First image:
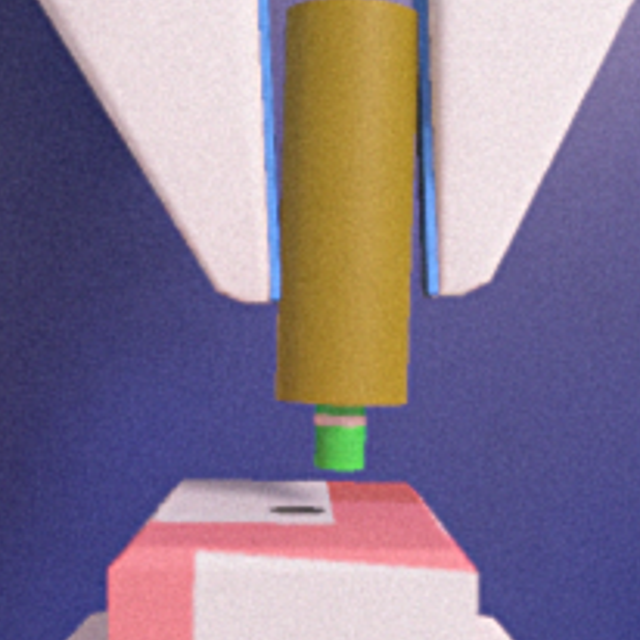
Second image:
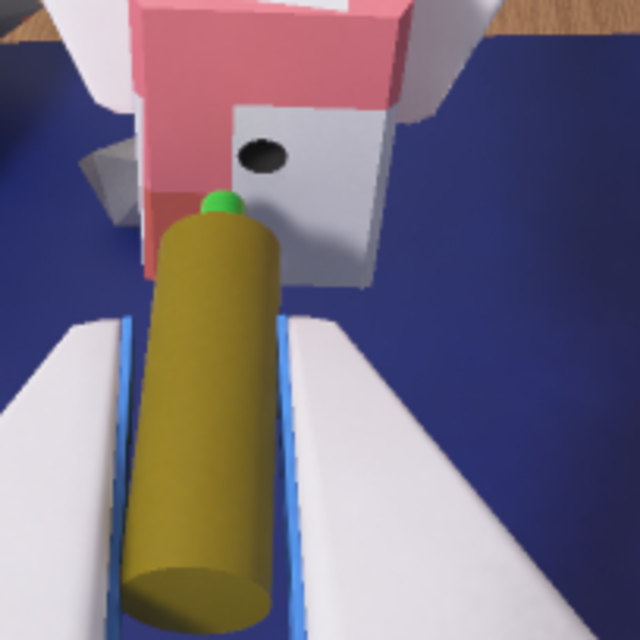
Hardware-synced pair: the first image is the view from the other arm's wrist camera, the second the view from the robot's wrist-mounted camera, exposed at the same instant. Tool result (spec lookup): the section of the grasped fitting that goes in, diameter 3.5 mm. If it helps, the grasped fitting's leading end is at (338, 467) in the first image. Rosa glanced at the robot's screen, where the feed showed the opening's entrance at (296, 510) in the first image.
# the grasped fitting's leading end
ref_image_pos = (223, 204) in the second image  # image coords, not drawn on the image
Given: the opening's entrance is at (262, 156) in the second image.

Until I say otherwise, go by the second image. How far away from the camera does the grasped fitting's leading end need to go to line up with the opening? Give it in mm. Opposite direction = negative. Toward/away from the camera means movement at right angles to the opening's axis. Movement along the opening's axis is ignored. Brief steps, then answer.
The second image: tip at (223, 204), opening at (262, 156)
The first image: tip at (338, 467), opening at (296, 510)
Let g be the gap along the axis, d the offset away from the second image's camera, and s the offset to the right in the second image
s ≈ -2.9 mm
In the second image it looks 3.9 mm out along the axis: 0.73 g + 0.69 d + 0.01 s = 3.9
In the first image it looks 3.1 mm out along the axis: 0.99 g + 0.14 d = 3.1
Solving: g = 2.7 mm, d = 2.8 mm
So: -2.8
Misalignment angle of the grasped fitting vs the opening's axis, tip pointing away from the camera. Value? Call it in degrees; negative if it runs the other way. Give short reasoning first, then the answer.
If it were straight, the grasped fitting would be seen about 49° from end-on
It's seen about 49° from end-on
Its tail end leans 49 - 49 = 0°
So: 0
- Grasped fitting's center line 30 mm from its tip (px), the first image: (351, 38)
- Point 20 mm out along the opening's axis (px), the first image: (302, 217)
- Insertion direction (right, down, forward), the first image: [-0.02, 1.00, 0.06]
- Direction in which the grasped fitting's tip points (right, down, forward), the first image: [-0.03, 1.00, 0.06]
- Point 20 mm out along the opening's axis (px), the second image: (255, 374)
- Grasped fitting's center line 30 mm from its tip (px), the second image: (196, 577)
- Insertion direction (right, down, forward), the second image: [0.01, -0.69, 0.73]
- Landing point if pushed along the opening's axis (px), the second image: (225, 179)
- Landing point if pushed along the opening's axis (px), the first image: (338, 505)
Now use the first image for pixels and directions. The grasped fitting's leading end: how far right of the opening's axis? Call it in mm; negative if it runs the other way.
2.9
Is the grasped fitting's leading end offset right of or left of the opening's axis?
Right
